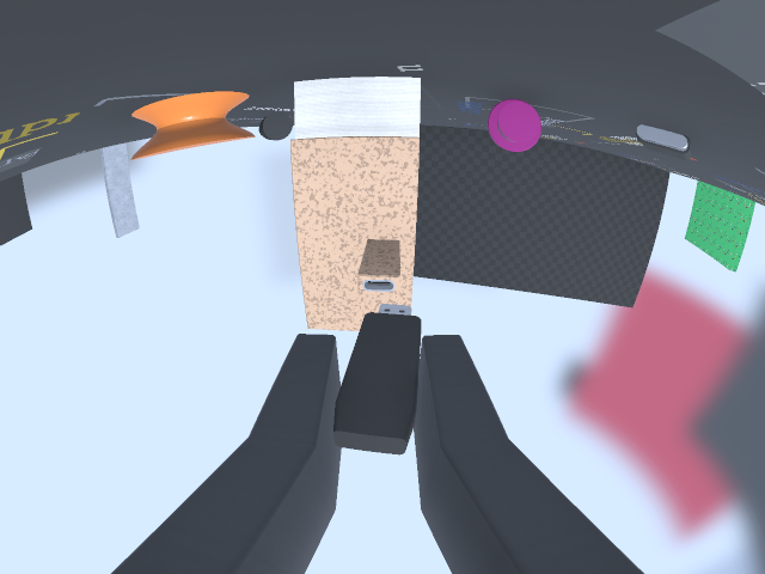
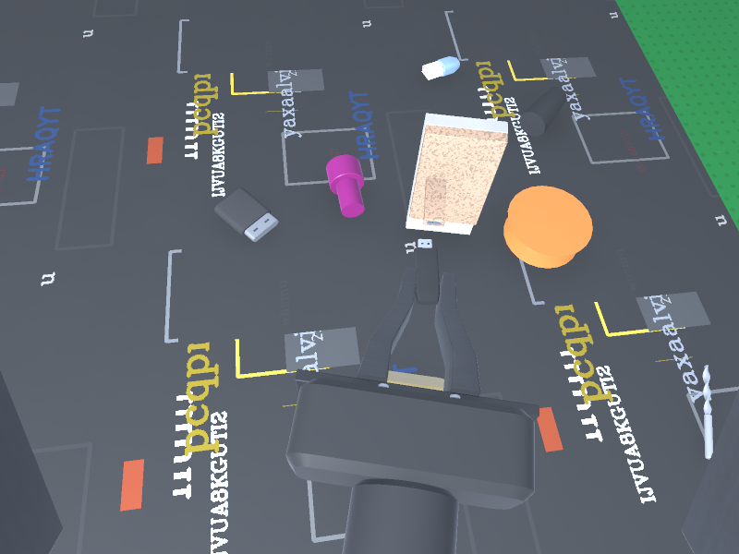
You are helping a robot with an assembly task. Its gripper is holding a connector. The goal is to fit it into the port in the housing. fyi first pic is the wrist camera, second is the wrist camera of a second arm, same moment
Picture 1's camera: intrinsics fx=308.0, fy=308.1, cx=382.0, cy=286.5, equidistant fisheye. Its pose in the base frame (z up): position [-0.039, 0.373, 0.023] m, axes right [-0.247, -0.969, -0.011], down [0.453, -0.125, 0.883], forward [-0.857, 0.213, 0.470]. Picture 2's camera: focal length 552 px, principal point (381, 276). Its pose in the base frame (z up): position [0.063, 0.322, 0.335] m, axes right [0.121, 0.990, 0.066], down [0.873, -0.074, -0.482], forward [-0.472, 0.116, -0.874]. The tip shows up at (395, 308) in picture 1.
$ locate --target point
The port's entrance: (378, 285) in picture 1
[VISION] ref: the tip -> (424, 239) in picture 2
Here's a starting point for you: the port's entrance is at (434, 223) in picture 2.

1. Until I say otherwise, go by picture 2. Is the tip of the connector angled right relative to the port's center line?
No
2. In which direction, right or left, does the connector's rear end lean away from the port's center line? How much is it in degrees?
Right, 5 deg
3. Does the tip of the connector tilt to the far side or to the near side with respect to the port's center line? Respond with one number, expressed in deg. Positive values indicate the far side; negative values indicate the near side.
-1
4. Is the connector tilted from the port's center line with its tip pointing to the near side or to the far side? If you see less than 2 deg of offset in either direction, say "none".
none
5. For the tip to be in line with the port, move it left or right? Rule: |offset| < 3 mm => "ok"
Right
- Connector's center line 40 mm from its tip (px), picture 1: (370, 439)
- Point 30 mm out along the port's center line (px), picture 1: (370, 352)
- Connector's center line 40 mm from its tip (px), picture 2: (427, 301)
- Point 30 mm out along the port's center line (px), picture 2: (432, 266)
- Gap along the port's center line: 12.4 mm
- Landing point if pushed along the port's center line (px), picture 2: (425, 222)
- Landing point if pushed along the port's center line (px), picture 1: (396, 285)
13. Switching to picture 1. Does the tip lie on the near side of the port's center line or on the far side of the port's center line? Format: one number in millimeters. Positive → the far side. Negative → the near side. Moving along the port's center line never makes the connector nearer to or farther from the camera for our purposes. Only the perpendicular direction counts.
-0.4
